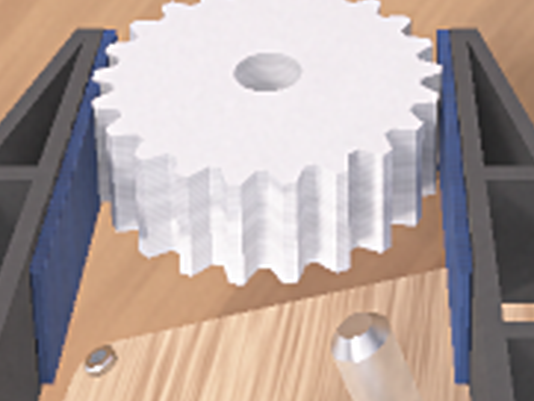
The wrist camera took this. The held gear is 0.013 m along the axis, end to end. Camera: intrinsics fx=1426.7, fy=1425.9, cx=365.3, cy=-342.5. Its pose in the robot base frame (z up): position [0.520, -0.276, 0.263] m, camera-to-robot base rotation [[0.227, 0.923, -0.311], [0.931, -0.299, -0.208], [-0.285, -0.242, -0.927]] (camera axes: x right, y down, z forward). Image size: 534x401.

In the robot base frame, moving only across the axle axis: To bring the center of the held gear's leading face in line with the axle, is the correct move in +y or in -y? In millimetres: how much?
+y, 3.1 mm
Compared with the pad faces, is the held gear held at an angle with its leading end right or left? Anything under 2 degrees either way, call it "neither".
neither
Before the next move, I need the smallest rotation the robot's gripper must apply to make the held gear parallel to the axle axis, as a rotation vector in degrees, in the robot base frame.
[11, 0, 17]
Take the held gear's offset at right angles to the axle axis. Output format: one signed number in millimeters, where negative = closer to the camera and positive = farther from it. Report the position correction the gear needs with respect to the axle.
-4.4
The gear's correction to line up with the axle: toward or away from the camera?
Toward
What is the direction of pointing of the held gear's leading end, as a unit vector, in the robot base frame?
[0.78, -0.35, -0.51]
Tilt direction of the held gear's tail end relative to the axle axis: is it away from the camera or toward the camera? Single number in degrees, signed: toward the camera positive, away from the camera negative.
+9
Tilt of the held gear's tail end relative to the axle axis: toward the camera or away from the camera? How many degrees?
Toward, 9 degrees
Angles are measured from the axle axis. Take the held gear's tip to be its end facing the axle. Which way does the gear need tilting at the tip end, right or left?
Right
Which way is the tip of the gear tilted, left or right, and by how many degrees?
Left, 18 degrees
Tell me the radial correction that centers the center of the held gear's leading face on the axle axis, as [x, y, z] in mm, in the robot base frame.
[1.9, 3.1, 2.9]
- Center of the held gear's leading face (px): x=270, y=162
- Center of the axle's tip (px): x=355, y=325
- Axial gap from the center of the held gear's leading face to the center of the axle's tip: 22.8 mm
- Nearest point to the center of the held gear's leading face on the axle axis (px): x=289, y=174
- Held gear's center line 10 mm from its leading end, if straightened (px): x=240, y=94
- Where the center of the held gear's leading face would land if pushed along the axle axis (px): x=335, y=310
